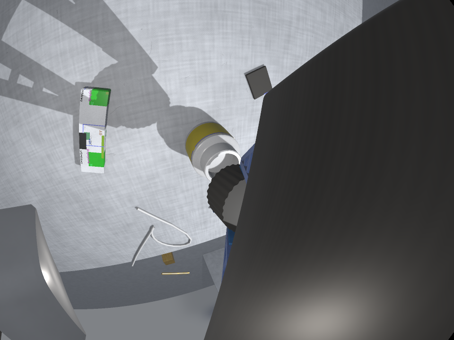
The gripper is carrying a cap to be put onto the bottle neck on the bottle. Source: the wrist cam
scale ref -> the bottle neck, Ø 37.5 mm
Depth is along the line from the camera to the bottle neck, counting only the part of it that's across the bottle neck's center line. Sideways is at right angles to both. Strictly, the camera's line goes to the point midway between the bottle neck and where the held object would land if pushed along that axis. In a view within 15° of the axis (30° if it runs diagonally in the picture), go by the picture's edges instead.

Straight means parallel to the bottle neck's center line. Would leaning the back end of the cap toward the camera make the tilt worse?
Yes

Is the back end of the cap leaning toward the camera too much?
Yes

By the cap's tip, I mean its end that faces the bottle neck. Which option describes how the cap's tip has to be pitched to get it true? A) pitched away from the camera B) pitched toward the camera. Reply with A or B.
B

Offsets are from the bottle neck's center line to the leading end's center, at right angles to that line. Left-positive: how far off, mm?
4.5 mm

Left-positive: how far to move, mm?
-4.5 mm

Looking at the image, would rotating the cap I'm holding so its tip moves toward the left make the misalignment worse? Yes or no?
Yes

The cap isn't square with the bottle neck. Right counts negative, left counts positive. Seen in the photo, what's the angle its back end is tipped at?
-12°

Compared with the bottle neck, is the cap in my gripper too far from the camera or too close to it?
It's too close to the camera.
